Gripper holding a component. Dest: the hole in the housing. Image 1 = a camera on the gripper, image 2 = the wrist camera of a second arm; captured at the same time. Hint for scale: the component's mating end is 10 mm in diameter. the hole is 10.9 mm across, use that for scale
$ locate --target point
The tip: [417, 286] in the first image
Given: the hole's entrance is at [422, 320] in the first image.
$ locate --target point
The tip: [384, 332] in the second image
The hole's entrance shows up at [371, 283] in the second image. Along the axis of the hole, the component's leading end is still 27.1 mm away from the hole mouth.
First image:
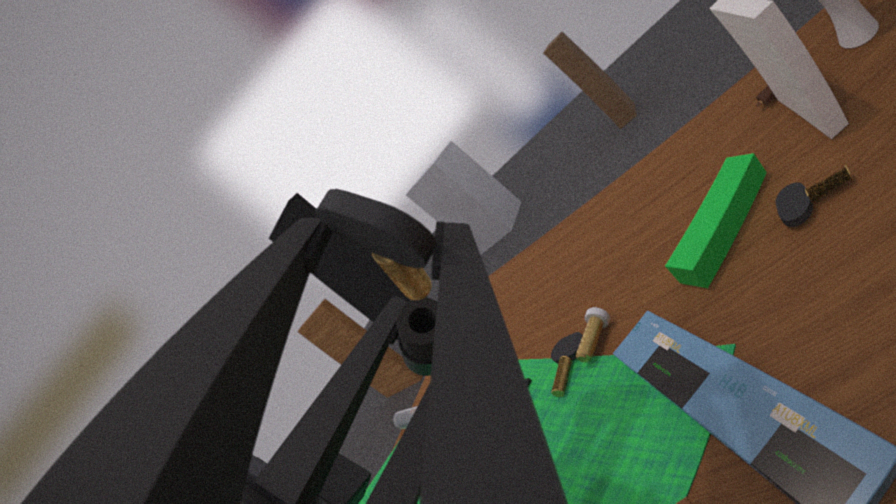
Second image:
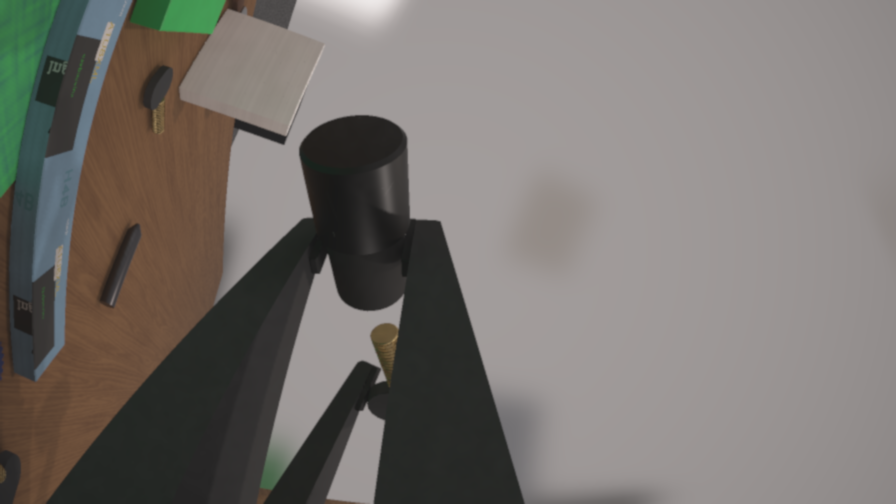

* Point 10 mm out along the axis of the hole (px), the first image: [420, 310]
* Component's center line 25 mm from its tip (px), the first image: [394, 256]
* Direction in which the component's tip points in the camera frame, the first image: [0.21, 0.43, 0.88]
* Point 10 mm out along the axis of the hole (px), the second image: [375, 304]
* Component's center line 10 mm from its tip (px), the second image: [390, 352]
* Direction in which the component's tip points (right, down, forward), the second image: [-0.14, -0.80, -0.58]
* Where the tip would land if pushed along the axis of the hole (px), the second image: [376, 279]
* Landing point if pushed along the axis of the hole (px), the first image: [421, 316]

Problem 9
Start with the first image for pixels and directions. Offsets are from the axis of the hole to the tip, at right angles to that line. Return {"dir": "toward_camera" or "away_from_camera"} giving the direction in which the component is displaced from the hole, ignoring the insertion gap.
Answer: {"dir": "away_from_camera"}

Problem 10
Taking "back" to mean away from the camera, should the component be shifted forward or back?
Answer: forward

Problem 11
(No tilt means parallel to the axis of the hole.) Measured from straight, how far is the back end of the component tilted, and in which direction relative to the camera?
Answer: 2.4°, toward the camera

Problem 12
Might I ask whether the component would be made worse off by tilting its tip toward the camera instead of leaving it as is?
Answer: No

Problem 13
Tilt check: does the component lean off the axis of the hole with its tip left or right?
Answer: Right

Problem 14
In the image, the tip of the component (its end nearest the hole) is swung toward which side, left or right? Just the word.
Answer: right
